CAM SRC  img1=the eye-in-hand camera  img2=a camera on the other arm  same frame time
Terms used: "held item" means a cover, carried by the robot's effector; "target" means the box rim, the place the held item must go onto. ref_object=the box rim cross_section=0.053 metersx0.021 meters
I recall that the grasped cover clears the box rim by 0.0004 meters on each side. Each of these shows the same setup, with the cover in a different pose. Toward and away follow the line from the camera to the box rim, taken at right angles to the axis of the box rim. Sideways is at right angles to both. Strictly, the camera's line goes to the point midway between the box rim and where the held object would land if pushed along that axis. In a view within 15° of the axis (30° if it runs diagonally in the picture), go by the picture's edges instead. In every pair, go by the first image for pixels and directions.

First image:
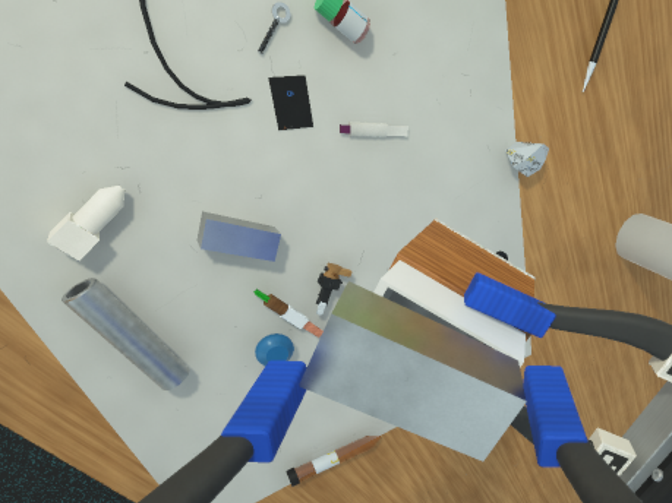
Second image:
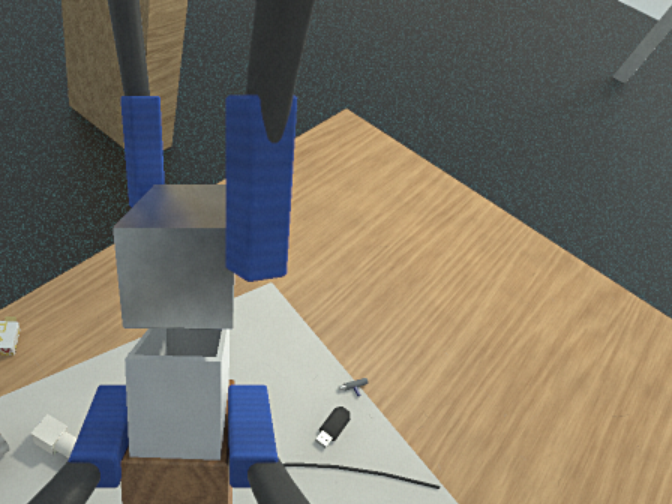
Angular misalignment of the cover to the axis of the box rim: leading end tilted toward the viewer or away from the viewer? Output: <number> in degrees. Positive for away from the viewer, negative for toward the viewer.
-1

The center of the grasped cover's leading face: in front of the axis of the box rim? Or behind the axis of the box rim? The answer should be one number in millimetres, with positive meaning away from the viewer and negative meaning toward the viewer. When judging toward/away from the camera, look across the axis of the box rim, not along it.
-0.5

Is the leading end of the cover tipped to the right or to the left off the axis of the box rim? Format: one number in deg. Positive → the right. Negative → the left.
-10

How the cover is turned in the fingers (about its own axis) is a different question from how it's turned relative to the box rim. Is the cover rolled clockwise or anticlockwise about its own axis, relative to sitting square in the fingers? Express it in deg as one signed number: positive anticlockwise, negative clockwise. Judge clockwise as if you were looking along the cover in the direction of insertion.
-27

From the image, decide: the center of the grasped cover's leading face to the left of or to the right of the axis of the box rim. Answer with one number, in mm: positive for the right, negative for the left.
-4.3

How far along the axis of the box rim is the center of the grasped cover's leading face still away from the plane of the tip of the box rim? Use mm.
10.9 mm

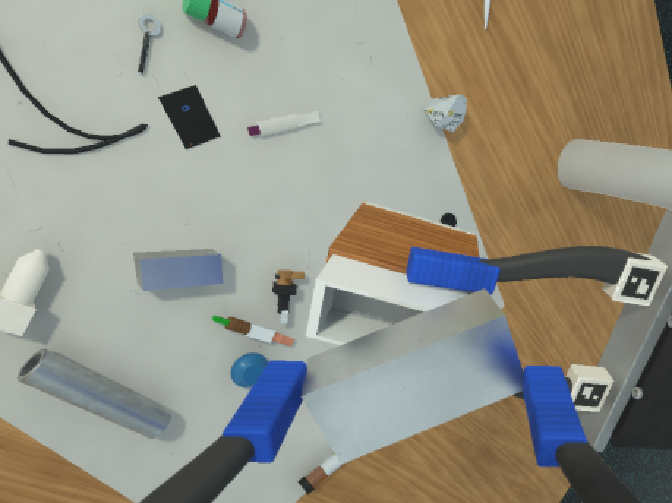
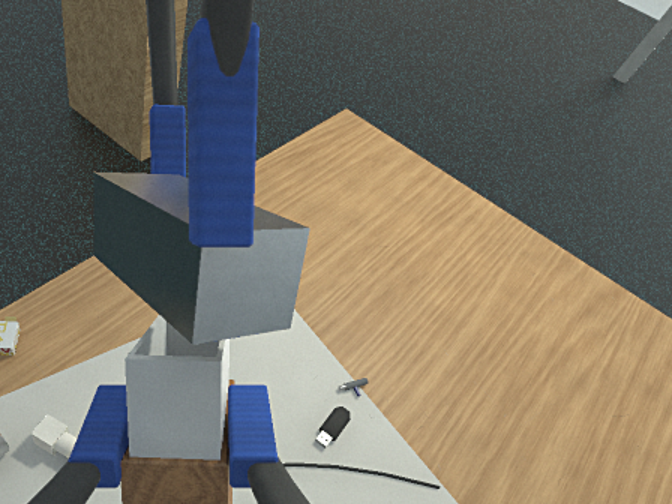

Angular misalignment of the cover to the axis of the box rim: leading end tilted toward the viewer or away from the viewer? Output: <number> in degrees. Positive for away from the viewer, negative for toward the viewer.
6

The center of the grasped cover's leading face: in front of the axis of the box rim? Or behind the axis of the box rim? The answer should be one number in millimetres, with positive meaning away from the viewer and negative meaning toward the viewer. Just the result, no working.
1.0

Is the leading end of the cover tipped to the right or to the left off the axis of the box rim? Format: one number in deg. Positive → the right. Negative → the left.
-10

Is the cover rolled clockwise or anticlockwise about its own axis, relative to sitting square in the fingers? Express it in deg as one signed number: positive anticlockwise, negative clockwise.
20

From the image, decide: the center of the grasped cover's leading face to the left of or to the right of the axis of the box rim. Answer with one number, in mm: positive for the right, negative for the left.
7.7

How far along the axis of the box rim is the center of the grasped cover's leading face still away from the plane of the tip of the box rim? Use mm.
12.3 mm
